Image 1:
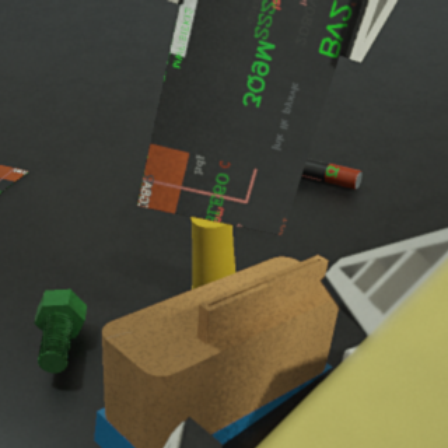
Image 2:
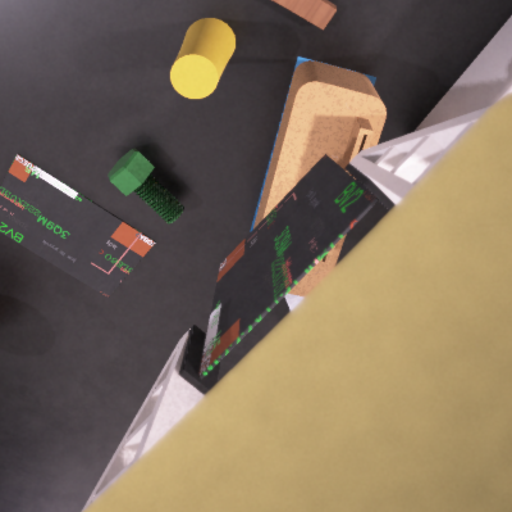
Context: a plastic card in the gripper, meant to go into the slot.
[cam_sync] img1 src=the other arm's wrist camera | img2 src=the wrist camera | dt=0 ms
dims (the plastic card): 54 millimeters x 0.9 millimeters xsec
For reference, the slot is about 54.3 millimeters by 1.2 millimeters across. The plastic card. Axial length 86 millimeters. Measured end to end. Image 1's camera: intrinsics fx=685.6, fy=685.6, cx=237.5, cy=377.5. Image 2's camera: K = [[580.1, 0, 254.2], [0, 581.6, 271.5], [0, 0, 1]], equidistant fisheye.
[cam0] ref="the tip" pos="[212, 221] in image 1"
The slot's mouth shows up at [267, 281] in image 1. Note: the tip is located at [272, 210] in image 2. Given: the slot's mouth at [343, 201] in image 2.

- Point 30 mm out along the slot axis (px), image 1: [279, 199]
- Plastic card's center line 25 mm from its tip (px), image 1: [231, 149]
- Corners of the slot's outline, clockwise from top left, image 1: [209, 303], [316, 259], [319, 260], [212, 305]
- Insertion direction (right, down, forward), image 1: [-0.09, 0.77, 0.63]
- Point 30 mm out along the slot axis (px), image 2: [352, 241]
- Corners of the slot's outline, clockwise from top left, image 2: [363, 136], [366, 137], [325, 259], [322, 259]
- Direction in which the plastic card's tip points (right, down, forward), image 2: [0.00, -0.30, 0.95]
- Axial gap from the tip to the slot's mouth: 12.6 mm
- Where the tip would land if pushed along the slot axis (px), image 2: [273, 195]
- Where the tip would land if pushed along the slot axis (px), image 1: [209, 253]
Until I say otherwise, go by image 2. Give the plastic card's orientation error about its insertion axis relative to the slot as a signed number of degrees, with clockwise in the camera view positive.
29°
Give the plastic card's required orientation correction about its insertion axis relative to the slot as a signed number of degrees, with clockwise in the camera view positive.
-29°
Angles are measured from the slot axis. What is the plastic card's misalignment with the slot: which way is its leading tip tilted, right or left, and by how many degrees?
Left, 4 degrees
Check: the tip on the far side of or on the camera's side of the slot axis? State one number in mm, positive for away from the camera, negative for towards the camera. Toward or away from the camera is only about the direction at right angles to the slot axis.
-5.0
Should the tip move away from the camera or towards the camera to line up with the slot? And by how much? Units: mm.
5.0 mm away
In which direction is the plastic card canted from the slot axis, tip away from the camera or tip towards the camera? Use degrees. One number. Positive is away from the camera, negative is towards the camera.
+15
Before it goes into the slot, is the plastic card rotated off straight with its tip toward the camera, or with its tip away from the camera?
It's rotated with its tip away from the camera.
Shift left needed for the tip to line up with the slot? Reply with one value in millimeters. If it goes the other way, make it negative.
-25.8
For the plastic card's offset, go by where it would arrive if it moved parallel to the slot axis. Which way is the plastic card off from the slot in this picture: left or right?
left
